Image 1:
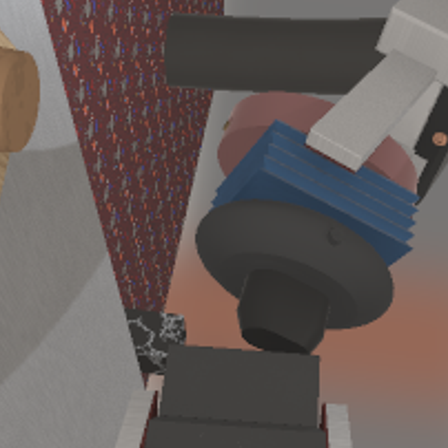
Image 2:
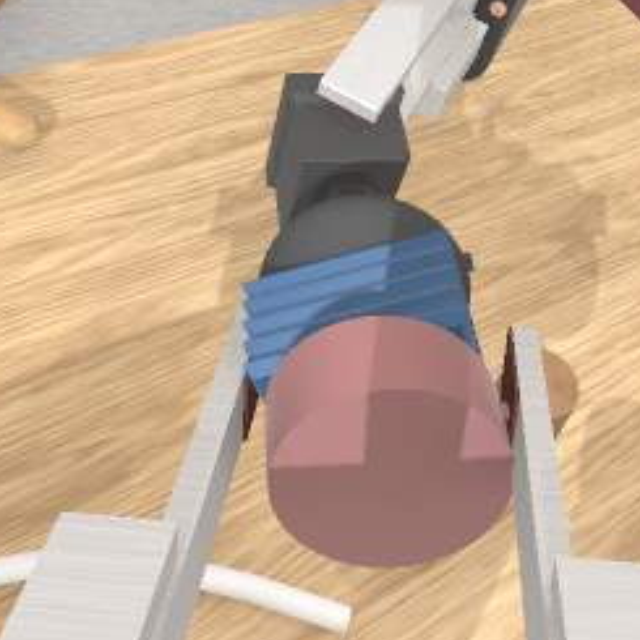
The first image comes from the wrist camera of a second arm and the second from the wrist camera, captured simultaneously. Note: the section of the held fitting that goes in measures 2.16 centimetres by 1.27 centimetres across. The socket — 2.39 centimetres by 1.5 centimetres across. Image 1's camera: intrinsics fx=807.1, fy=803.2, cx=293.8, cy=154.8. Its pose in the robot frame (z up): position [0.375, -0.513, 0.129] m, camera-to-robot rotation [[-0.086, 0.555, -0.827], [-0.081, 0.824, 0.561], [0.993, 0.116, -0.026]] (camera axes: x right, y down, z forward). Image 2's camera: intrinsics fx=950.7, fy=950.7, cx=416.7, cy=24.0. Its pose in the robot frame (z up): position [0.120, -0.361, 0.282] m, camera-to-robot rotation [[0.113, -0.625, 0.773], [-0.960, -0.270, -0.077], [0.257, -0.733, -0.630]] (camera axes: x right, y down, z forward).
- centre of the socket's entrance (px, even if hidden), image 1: [243, 368]
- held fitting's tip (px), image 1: [274, 344]
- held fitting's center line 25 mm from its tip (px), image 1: [297, 255]
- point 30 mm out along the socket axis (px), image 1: [253, 251]
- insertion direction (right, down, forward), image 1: [-0.05, 0.80, -0.59]
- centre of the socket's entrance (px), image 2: [344, 203]
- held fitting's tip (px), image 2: [354, 211]
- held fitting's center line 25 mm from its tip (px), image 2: [369, 309]
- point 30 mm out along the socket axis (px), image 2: [366, 332]
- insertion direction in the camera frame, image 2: [-0.20, -0.72, 0.66]
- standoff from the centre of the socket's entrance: 6 mm
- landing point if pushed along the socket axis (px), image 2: [350, 186]
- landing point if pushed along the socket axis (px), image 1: [273, 371]
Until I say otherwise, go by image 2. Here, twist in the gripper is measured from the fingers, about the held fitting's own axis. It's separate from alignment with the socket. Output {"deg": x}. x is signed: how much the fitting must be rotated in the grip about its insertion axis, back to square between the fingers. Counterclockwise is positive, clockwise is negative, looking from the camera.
{"deg": -15}
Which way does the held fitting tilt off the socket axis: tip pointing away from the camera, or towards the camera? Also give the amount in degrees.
11° away
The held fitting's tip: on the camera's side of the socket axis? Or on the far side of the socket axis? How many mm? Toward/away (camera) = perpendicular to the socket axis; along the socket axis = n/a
6 mm to the camera's side
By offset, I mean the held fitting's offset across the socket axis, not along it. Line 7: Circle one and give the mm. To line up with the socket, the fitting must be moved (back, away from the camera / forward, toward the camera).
Back, away from the camera, 6 mm
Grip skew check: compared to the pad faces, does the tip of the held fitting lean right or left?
left
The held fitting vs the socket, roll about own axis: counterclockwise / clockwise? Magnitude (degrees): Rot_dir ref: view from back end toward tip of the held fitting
24° counterclockwise
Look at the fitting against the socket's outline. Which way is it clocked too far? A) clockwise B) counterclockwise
B
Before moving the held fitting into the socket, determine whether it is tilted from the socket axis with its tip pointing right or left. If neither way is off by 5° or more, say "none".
none
